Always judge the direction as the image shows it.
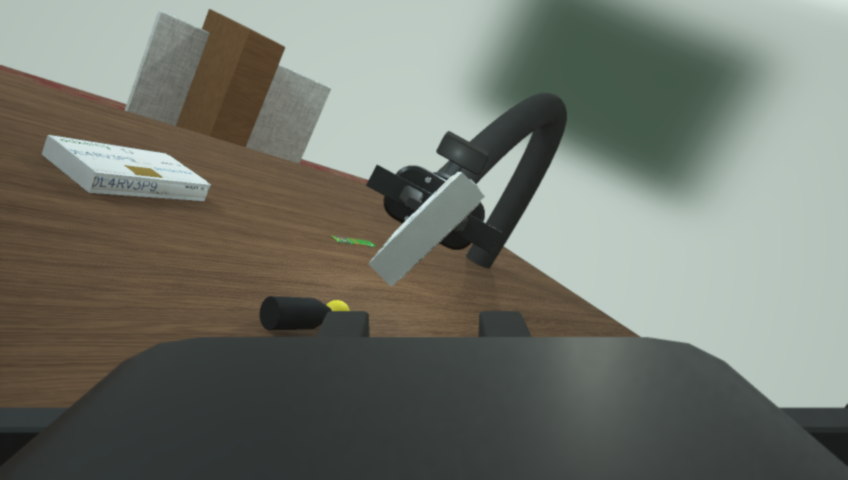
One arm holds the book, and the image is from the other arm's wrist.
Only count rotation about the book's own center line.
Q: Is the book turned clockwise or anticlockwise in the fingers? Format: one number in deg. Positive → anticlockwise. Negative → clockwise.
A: -17
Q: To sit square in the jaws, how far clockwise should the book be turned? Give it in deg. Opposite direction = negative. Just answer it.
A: -17
